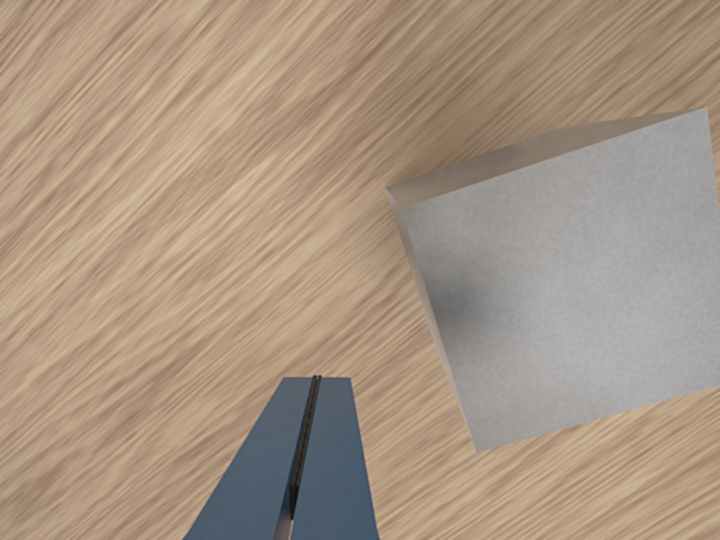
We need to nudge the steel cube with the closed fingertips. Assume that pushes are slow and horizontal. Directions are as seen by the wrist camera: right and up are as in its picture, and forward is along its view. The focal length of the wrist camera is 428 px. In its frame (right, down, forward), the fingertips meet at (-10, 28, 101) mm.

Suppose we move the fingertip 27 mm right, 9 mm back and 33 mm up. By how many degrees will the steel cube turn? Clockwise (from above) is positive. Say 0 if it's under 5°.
23

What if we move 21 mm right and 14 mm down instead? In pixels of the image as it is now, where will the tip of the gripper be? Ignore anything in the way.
(405, 444)

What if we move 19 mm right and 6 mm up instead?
(400, 363)

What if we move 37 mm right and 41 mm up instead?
(475, 215)

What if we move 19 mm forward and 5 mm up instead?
(324, 349)

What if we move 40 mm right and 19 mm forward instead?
(466, 369)

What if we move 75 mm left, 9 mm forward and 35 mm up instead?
(30, 242)
